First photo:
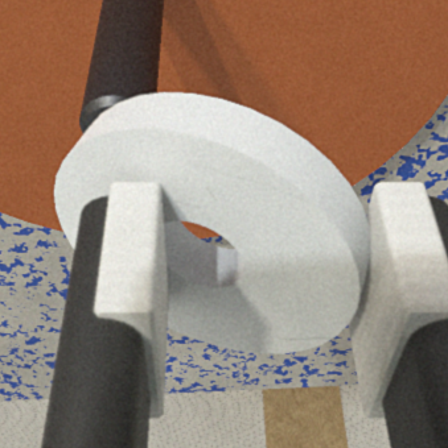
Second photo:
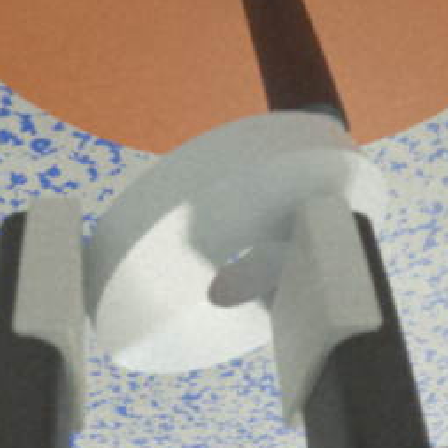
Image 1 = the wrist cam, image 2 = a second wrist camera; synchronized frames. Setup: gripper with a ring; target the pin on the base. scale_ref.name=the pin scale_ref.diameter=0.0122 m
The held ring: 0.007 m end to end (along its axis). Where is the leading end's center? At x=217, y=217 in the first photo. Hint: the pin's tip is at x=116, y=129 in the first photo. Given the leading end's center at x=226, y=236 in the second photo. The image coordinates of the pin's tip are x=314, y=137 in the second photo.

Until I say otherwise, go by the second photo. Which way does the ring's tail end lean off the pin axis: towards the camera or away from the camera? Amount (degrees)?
Away, 7°
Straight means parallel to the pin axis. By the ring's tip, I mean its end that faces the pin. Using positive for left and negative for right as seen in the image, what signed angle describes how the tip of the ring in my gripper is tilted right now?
21°
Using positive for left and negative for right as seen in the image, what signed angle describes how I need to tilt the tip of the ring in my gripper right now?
-21°
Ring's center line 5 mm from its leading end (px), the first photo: x=203, y=243
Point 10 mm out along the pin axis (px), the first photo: x=110, y=173
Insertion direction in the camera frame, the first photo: [0.00, -0.72, 0.69]
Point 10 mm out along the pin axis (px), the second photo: x=326, y=182
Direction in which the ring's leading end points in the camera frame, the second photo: [-0.37, -0.67, 0.64]
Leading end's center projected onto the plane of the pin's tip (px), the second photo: x=214, y=141
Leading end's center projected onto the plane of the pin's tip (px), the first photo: x=215, y=125
